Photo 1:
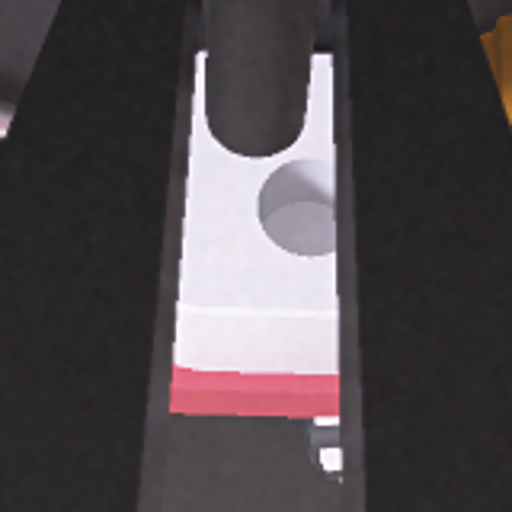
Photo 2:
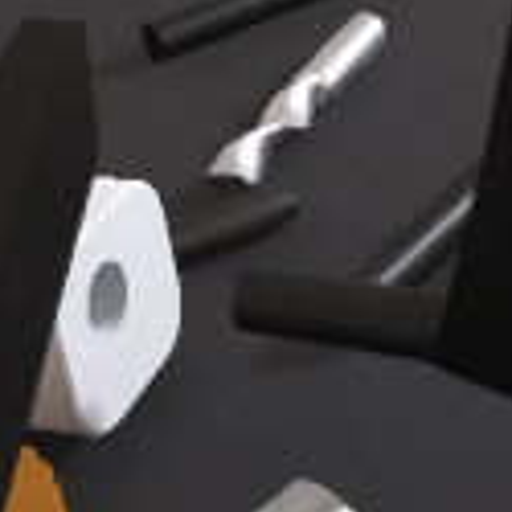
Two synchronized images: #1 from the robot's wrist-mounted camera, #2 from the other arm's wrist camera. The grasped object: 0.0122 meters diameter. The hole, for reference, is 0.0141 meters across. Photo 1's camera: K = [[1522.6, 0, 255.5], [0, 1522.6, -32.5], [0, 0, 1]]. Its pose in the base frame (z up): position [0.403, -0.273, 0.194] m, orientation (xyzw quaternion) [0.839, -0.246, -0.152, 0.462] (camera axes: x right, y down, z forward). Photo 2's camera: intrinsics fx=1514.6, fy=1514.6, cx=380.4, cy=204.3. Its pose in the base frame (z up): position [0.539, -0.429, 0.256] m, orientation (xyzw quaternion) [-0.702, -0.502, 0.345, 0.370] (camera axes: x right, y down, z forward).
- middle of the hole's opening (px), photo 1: [309, 206]
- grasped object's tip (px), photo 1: [255, 113]
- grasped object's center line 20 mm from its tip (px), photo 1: [261, 22]
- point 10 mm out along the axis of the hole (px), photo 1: [313, 175]
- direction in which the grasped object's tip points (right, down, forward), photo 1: [-0.03, 0.58, 0.82]
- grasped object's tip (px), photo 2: [246, 297]
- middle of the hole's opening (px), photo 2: [107, 299]
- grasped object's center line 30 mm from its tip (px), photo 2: [405, 322]
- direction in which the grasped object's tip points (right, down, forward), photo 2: [-0.94, -0.13, 0.32]
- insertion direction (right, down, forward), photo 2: [-0.94, -0.07, 0.33]
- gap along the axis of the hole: 23.7 mm
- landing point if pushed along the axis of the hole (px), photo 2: [128, 285]
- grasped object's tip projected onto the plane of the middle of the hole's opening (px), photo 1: [254, 192]

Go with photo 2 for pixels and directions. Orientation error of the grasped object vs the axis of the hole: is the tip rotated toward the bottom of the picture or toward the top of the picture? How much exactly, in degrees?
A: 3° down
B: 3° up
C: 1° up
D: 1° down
B

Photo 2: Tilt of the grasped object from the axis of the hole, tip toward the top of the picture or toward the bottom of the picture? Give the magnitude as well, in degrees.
up, 3°

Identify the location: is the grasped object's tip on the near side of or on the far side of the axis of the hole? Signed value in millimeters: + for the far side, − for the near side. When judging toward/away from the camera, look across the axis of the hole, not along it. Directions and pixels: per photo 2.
7.1

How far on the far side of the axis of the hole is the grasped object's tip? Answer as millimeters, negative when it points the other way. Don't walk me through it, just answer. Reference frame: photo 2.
7.1

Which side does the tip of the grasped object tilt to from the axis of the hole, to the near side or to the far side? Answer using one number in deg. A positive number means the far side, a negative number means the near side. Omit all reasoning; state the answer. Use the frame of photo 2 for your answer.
-1

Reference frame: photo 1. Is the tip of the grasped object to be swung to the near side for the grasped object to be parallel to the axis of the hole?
no

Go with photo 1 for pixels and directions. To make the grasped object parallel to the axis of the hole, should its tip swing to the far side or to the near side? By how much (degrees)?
far side, 3°

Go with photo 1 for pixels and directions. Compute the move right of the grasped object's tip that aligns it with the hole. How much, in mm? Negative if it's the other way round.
7.5

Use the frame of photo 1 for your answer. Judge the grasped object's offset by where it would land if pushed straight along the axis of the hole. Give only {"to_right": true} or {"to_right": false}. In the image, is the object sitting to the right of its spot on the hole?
{"to_right": false}
